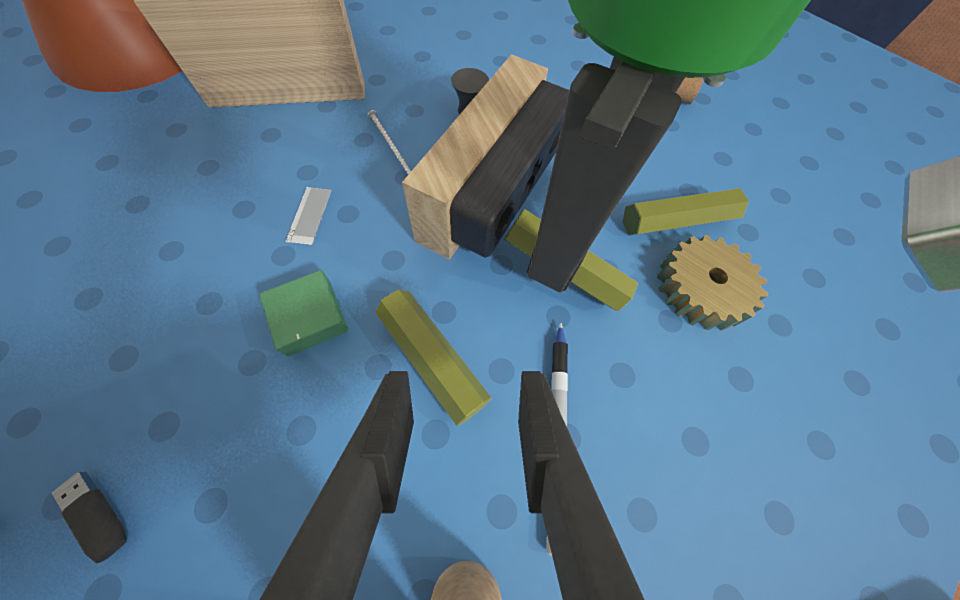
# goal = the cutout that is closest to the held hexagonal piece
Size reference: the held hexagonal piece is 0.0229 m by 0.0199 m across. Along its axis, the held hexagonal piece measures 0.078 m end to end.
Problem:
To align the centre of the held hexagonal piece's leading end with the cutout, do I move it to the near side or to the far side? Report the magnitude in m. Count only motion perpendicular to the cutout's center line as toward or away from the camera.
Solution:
Hard to tell from this view: probably between 0.0100 m to the near side and 0.0030 m to the far side. A closer look or another angle would help.

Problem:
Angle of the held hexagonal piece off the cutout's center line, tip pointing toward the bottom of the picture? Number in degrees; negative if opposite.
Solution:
-7

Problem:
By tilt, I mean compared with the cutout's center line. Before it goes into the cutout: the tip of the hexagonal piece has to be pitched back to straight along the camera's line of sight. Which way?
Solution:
Away from the lens

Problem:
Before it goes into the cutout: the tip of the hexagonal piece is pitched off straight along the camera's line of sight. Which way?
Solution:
Toward the lens
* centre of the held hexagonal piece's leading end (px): (513, 224)
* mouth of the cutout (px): (504, 220)
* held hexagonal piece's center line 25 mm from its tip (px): (549, 247)
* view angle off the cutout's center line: 78°
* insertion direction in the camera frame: [-0.87, -0.46, 0.17]
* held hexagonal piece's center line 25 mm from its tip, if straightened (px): (552, 243)
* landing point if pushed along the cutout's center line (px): (504, 220)
